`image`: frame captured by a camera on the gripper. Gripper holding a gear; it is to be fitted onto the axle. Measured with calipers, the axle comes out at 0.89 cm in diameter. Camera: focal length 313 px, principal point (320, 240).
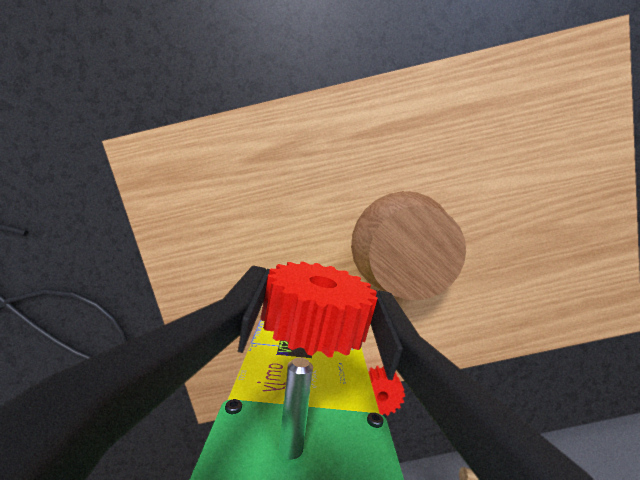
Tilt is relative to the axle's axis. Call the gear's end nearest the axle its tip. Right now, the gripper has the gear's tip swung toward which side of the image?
Left

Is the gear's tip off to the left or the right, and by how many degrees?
The left, 5°

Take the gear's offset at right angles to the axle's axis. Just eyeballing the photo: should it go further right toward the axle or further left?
It should go further left.

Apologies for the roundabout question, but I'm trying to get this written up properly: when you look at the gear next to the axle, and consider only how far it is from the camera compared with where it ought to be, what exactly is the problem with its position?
It's too far from the camera

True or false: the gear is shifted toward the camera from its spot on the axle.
False

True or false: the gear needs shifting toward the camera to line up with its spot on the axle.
True

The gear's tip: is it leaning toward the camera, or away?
away

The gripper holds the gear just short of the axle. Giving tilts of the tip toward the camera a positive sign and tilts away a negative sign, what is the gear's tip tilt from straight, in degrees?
-4°
